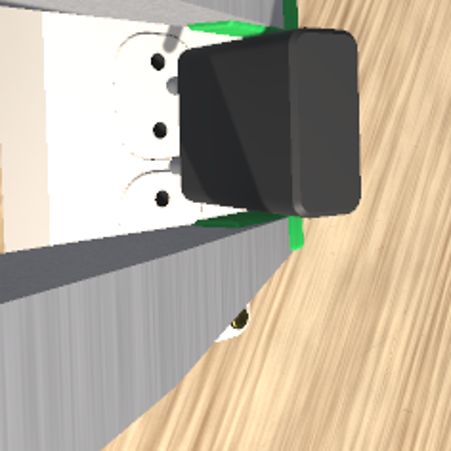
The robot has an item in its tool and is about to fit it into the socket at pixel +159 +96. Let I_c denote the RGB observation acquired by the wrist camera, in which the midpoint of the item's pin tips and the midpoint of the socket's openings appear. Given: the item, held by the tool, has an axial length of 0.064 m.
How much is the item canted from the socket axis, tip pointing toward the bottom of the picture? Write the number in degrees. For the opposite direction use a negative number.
0
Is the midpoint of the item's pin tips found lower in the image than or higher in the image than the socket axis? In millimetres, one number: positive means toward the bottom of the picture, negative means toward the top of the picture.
7.8
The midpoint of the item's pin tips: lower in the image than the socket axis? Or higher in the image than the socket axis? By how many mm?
Lower, 7.8 mm
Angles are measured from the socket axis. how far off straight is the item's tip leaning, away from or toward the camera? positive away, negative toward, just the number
+14°
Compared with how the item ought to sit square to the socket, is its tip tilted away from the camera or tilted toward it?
Away from the camera
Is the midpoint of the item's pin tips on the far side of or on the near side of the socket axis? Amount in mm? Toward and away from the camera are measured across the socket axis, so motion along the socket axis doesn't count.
Near side, 18.1 mm
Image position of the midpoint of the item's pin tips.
(175, 126)
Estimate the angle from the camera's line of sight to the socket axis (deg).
37°
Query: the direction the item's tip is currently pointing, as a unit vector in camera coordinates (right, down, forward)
[-0.64, -0.01, 0.77]
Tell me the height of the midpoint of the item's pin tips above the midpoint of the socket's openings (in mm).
29.1 mm
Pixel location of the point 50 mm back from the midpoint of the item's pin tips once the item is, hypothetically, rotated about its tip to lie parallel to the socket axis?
(334, 121)
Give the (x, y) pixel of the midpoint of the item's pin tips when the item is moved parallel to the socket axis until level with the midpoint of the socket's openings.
(103, 127)
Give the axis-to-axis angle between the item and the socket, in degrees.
14°
